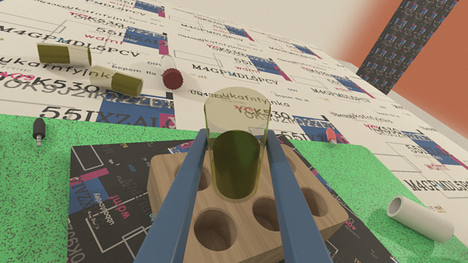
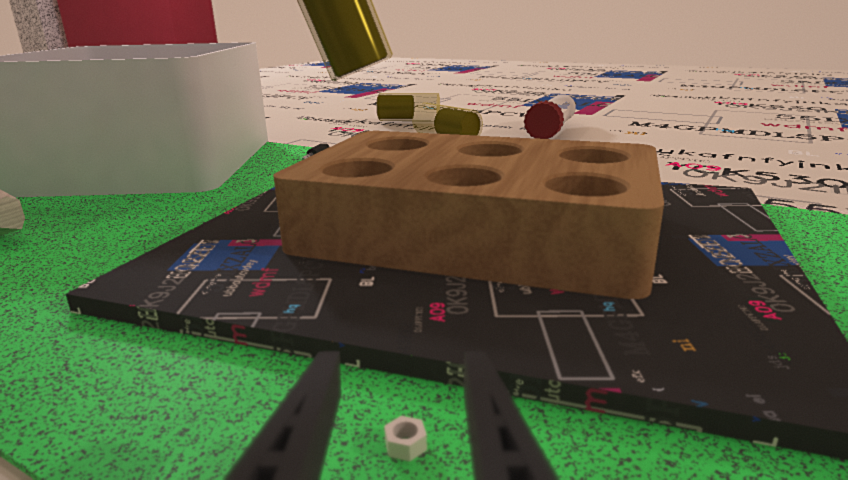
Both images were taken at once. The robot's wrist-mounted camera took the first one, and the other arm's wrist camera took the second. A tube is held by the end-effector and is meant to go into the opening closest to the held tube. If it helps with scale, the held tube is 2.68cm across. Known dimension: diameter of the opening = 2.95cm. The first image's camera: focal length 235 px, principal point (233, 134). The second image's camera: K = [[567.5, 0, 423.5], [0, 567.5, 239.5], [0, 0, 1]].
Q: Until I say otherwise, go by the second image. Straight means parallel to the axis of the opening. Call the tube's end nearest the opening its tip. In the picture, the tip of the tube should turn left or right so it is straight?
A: left

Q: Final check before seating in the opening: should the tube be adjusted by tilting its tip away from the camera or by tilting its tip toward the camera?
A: It should be adjusted by tilting its tip 6° away from the camera.

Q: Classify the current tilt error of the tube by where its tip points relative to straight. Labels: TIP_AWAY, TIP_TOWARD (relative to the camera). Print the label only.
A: TIP_TOWARD

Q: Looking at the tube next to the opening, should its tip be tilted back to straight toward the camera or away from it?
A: Its tip should be tilted back away from the camera.

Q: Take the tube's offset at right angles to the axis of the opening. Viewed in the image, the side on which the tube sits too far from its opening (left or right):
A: Right

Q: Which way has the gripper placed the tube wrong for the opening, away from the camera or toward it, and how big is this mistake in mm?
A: Away from the camera, 2.7 mm.

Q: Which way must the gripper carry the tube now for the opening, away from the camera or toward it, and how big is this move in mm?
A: Toward the camera, 2.7 mm.

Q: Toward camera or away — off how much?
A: 2.7 mm away from the camera.
